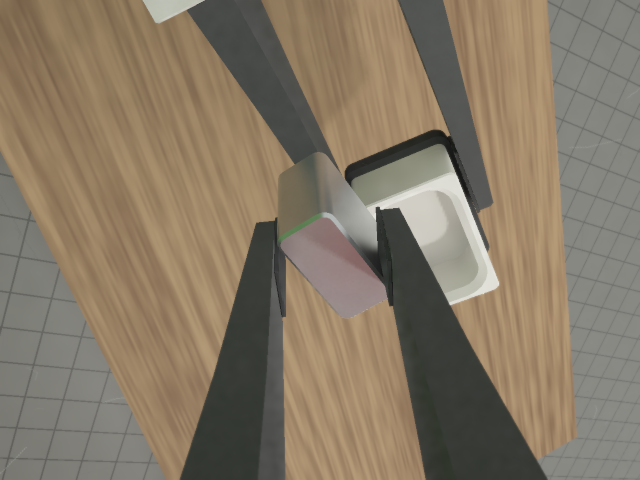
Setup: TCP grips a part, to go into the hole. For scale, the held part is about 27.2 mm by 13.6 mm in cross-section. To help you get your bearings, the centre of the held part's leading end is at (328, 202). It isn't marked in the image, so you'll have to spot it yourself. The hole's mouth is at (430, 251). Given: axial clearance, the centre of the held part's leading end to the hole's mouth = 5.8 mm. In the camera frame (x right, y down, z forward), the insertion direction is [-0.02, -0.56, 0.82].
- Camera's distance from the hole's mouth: 17.9 cm
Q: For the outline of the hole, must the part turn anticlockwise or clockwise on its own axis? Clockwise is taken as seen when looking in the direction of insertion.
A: Clockwise
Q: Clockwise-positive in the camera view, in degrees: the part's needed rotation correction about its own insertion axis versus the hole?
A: 9°
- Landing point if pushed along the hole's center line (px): (328, 190)
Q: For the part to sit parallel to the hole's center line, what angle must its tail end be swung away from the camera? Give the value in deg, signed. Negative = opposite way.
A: -1
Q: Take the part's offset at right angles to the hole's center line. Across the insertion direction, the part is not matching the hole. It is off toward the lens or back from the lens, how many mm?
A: Toward the lens, 24.6 mm.
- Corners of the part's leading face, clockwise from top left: (277, 177), (320, 150), (377, 225), (336, 249)
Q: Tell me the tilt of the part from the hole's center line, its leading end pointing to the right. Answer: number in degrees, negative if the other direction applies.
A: -1
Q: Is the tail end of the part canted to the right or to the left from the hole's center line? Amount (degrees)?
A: 1 degree right
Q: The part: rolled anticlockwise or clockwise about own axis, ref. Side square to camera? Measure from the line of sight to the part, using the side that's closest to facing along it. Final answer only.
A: Anticlockwise
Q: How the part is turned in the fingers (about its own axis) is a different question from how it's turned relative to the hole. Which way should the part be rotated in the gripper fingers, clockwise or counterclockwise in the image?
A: Clockwise
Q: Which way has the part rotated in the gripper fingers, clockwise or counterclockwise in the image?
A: Counterclockwise
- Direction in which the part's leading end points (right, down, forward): [-0.05, -0.57, 0.82]
